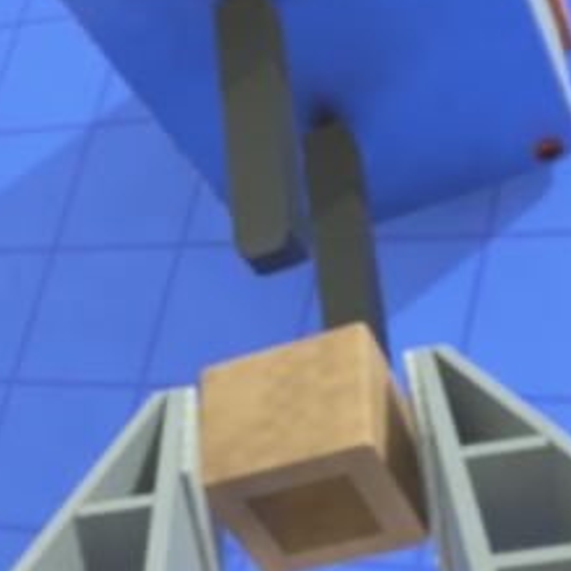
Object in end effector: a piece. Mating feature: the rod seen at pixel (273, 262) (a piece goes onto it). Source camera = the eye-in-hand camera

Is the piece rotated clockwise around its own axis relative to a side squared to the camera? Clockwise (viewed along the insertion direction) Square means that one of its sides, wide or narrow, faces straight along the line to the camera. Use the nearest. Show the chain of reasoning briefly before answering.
Across its leading end, its midline runs from x=233, y=418 to x=394, y=374
Square to the camera, that would run from x=226, y=400 to x=398, y=394
So it's rolled about 21° anticlockwise
Answer: No
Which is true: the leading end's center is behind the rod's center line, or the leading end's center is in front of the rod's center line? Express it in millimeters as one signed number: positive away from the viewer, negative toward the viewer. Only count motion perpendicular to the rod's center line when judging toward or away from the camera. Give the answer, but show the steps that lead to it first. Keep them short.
Leading end at x=311, y=397, rod at x=273, y=262
Gap along the axis ≈ 30.4 mm
Pushed straight on, it lands at x=286, y=170
Its miss has a component of 89.5 px toward the viewer
Scale that way ≈ 5.08 px/mm
Offset = 89.5 / 5.08 = 17.6 mm
Answer: -17.6
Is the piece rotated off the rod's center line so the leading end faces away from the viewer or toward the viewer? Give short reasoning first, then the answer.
Leading end at x=311, y=397
10 mm back along its center line: x=313, y=473
If it were straight, that would be at x=321, y=481
The difference has a component of 7.8 px toward the viewer
At about 4.46 px/mm, that's 7.8 / 4.46 = 1.7 mm
Its tail end leans asin(1.7 / 10) = 10° that way, so its leading end points away from the viewer
Answer: Away
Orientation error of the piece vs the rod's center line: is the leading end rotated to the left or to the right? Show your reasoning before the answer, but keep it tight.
Leading end at x=311, y=397
10 mm back along its center line: x=313, y=473
If it were straight, that would be at x=321, y=481
The difference has a component of 6.5 px to the left
At about 9.98 px/mm, that's 6.5 / 9.98 = 0.7 mm
Its tail end leans asin(0.7 / 10) = 4° that way, so its leading end points to the right
Answer: Right
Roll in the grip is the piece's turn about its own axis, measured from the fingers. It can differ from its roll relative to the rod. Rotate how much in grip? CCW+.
-15°
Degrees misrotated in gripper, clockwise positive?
-15°
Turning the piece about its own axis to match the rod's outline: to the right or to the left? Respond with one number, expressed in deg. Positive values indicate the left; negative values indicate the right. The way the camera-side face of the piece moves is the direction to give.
1
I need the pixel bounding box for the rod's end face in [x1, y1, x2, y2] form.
[249, 246, 297, 276]
